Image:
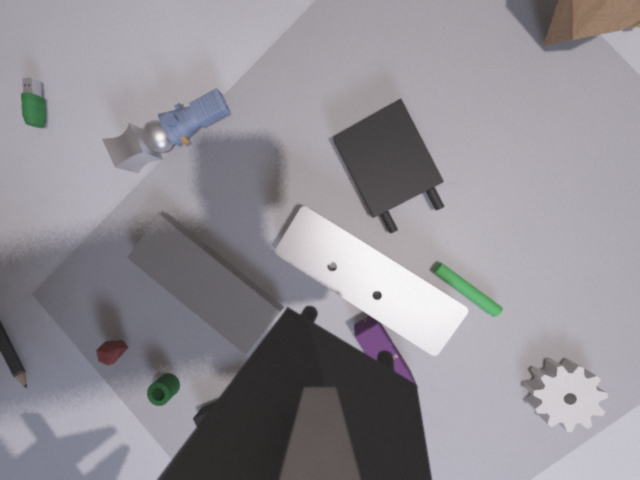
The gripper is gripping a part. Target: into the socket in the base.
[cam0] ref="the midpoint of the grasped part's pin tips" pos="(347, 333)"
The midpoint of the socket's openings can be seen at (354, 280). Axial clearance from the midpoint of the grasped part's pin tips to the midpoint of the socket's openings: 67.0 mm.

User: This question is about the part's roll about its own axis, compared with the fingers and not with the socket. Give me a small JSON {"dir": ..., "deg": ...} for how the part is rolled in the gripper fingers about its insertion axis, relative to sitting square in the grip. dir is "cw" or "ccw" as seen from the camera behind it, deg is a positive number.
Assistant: {"dir": "cw", "deg": 28}
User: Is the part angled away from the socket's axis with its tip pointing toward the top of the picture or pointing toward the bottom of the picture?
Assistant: up
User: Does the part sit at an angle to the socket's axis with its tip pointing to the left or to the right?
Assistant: right
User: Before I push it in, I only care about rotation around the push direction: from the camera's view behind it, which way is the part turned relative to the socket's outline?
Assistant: Counterclockwise
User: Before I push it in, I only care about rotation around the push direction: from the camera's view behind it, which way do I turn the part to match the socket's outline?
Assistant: Clockwise
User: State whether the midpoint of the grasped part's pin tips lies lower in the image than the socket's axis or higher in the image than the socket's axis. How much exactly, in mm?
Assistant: lower, 8 mm
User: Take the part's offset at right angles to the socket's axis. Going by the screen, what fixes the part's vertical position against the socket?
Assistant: Bring it higher
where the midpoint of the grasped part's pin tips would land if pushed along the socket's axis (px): (347, 292)
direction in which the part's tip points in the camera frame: [0.22, -0.21, 0.95]
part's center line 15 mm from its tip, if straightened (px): (347, 351)
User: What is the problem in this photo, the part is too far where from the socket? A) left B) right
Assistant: A
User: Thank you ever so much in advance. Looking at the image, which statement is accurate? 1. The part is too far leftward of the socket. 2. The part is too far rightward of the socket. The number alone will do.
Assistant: 1
